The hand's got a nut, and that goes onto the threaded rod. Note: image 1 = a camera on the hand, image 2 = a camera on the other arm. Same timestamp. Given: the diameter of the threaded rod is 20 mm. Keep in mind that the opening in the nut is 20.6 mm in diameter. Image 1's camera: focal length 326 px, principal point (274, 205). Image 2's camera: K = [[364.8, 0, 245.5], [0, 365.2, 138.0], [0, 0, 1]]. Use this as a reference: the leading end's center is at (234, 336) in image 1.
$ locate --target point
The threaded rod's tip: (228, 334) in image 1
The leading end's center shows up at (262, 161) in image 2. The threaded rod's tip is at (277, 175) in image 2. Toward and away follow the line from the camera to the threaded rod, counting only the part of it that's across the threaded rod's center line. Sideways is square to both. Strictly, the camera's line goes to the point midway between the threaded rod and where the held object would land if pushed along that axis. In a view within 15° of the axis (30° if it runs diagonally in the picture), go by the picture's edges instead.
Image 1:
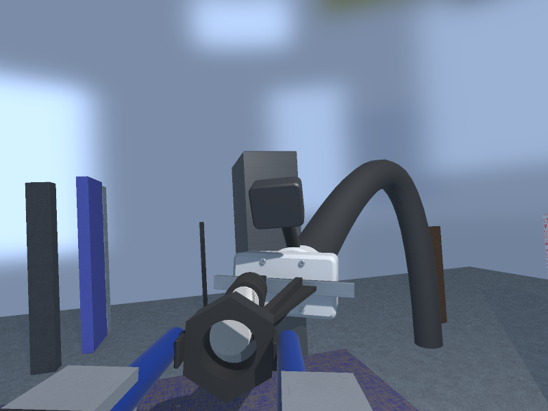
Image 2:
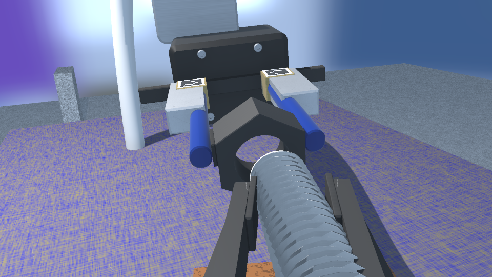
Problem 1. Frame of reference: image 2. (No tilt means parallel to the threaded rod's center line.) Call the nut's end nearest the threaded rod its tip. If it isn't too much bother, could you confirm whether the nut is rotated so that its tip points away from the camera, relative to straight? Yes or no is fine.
Yes

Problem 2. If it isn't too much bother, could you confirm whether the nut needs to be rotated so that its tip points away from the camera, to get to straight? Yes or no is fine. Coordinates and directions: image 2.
No

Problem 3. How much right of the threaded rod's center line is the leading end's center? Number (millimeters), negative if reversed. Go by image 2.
-3.0

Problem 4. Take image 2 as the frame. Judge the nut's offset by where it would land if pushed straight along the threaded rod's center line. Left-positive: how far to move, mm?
-3.0 mm

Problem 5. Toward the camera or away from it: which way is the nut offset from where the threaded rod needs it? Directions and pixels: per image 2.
Toward
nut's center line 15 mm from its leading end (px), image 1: (229, 347)
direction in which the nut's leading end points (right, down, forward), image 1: [0.01, 0.13, 0.99]
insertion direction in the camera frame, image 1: [0.01, 0.08, 1.00]
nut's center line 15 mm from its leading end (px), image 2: (255, 142)
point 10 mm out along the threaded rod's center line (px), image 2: (271, 162)
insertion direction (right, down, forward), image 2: [0.13, 0.40, -0.91]
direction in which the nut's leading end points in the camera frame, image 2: [0.14, 0.44, -0.89]
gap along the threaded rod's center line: 8.7 mm
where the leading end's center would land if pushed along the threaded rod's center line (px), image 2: (266, 172)
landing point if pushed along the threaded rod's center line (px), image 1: (236, 330)
